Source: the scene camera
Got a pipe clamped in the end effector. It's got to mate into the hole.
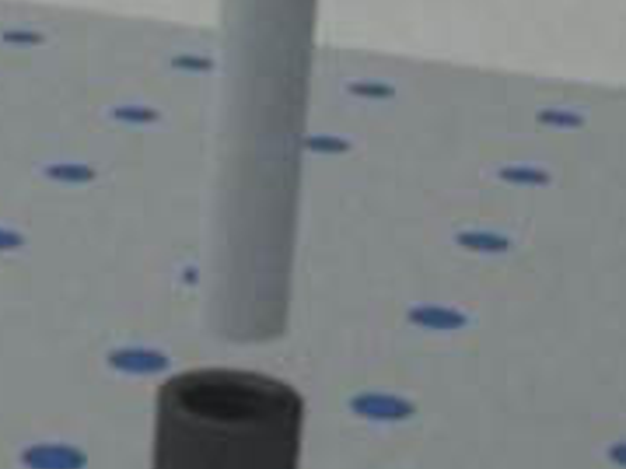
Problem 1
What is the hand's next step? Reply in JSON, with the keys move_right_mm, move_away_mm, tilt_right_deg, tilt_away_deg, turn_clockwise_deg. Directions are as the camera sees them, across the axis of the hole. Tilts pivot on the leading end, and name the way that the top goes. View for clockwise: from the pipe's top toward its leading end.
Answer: {"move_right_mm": -0.3, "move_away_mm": 0.3, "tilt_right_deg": 0, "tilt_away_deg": 0, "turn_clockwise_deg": 0}
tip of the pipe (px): (240, 324)
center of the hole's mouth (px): (230, 397)
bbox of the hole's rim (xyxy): [179, 377, 281, 419]
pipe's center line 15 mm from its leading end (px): (254, 156)
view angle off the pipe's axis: 68 degrees
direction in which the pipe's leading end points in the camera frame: [-0.04, 0.92, 0.40]
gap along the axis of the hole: 7 mm
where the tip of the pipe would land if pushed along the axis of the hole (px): (233, 399)
